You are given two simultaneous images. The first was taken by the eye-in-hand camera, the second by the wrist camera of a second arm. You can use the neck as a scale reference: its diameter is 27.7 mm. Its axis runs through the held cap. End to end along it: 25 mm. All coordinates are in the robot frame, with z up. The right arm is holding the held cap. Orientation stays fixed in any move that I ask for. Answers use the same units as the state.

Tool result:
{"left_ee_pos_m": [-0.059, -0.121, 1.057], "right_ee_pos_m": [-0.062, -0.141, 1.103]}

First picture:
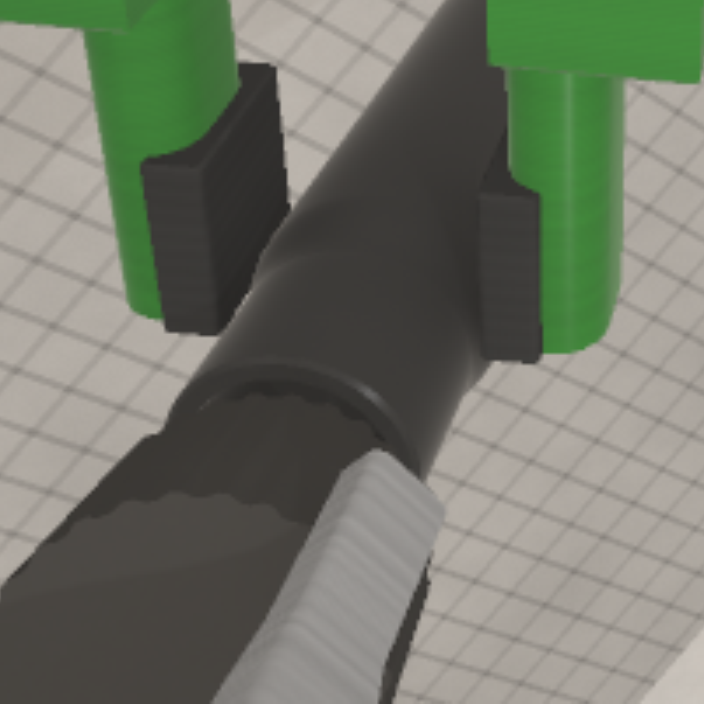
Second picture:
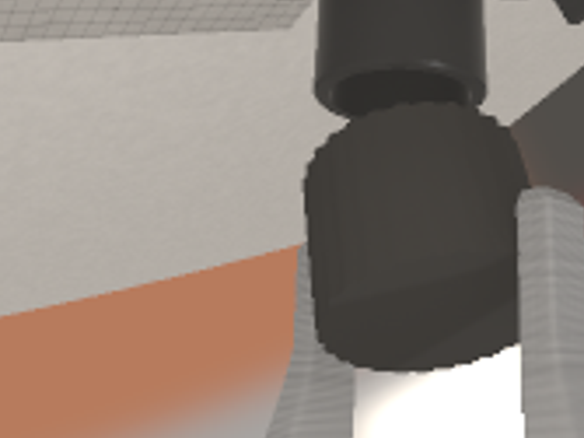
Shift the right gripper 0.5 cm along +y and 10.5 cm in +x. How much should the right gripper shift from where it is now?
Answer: [0.105, 0.005, 0.000]
